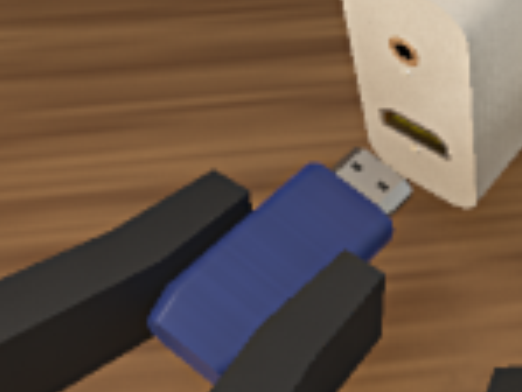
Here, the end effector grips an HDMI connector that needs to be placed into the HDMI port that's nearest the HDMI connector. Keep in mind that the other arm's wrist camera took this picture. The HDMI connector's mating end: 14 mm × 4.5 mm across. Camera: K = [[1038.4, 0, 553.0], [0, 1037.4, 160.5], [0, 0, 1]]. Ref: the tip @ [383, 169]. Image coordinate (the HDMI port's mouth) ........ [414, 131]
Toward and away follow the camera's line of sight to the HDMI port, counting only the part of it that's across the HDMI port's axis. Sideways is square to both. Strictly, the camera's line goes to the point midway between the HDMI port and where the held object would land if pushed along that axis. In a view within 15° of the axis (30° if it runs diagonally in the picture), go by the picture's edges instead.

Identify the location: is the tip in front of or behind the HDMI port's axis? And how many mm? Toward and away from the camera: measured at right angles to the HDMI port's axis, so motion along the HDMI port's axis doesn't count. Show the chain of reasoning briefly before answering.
Tip at [383, 169], HDMI port at [414, 131]
Gap along the axis ≈ 11.1 mm
Pushed straight in, it lands at [419, 129]
Its miss has a component of 5.1 px toward the viewer
Scale that way ≈ 2.32 px/mm
Offset = 5.1 / 2.32 = 2.2 mm
Final answer: in front, 2.2 mm
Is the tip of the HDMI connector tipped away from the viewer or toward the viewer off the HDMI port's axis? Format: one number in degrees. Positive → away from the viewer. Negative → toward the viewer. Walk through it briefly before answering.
If it were straight, the HDMI connector would be seen about 66° from end-on
It's seen about 62° from end-on
Its rear end leans 66 - 62 = 4° toward the viewer, so its tip points away from the viewer
Final answer: 4
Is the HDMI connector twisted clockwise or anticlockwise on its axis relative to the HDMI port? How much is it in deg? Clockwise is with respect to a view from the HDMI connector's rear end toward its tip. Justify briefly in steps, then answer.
Across its tip, its midline runs from [355, 147] to [413, 190]
Matched to the HDMI port, that would run from [355, 151] to [413, 187]
So it's rolled about 9° clockwise
Final answer: clockwise, 9 degrees
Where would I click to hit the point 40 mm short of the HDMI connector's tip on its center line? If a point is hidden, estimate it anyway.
[225, 316]
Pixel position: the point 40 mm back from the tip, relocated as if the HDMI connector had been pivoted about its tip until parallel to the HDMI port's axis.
[235, 332]
